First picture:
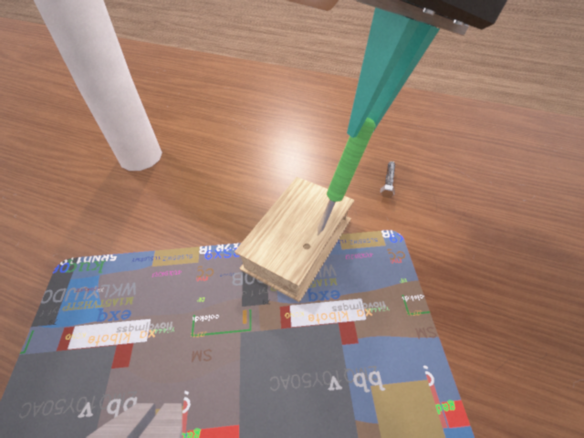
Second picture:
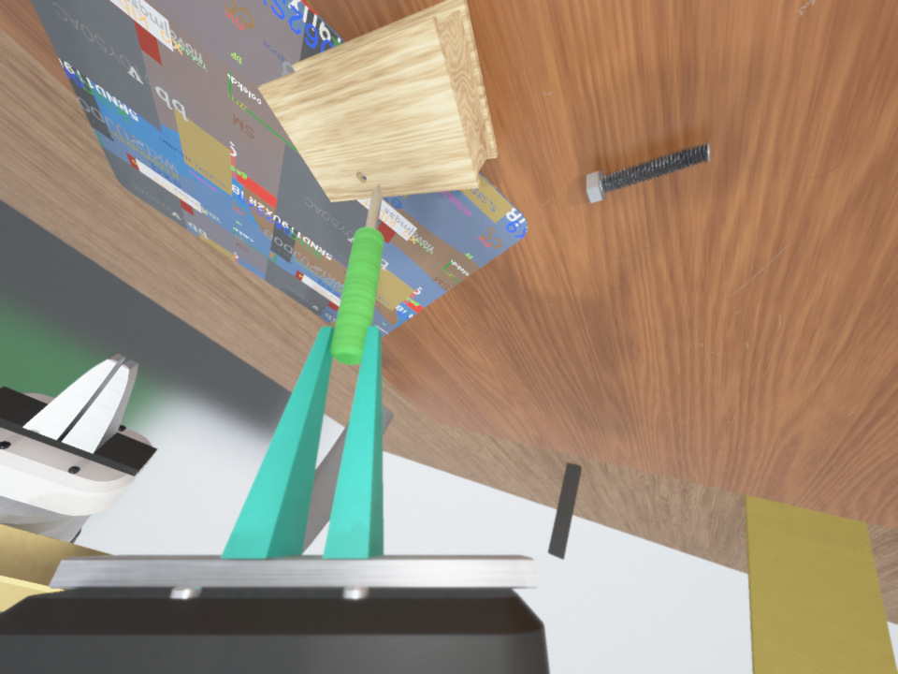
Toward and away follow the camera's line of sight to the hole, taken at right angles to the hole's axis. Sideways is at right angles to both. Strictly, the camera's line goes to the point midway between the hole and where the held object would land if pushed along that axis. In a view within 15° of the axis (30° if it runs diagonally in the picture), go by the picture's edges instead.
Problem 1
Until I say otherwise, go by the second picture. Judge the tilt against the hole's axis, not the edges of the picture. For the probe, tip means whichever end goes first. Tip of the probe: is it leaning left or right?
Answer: Left.
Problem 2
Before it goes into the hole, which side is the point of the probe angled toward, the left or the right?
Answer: It's angled toward the left.
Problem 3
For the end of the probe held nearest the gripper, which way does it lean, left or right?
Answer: right
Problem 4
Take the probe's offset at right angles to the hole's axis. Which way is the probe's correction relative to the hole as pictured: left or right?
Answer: Left
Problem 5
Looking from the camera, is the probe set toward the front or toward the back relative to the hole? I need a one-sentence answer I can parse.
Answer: It is set toward the front.
